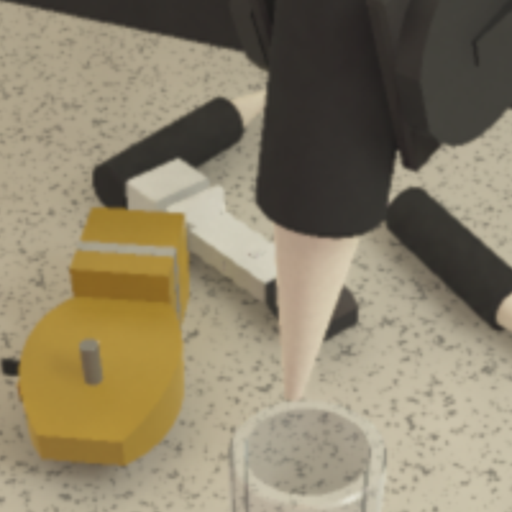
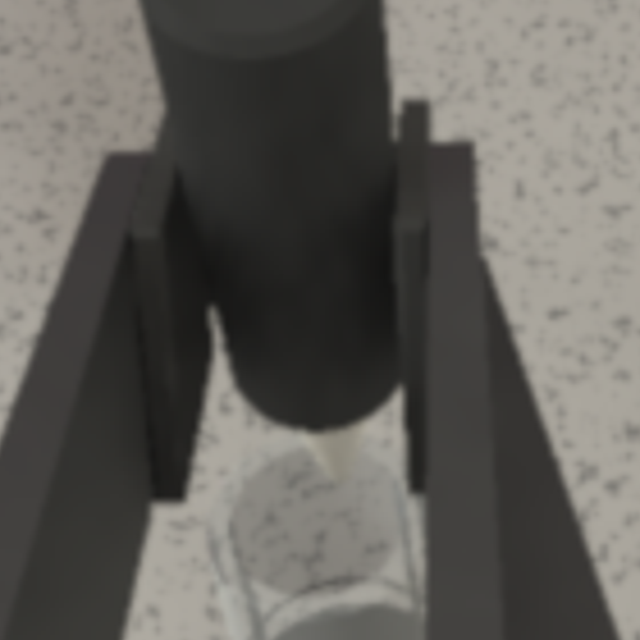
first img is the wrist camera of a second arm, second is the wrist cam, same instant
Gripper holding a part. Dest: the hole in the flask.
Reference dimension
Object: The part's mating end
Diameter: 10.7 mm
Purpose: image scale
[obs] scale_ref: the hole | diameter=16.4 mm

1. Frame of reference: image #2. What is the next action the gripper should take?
Tilt the part's back end 12 degrees away from the viewer, pivoting on its tip. Shift the part 2.9 mm to the left. Then guide it straight in.
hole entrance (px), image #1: (307, 450)
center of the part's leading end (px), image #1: (292, 396)
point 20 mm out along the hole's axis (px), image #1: (312, 323)
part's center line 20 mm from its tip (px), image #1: (314, 244)
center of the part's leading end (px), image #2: (340, 471)
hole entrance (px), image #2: (317, 518)
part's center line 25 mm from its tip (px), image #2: (319, 343)
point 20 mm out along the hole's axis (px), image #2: (291, 382)
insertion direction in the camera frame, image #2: [0.07, 0.76, 0.64]
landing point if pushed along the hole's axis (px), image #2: (348, 518)
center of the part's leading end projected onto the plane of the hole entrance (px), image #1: (291, 439)
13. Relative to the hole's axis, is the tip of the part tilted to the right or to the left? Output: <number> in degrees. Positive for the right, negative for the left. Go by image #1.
-6
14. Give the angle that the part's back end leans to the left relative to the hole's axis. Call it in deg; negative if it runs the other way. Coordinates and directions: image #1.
-6
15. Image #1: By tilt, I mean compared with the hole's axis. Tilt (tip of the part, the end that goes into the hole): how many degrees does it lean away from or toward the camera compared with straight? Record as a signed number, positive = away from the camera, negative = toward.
-11°
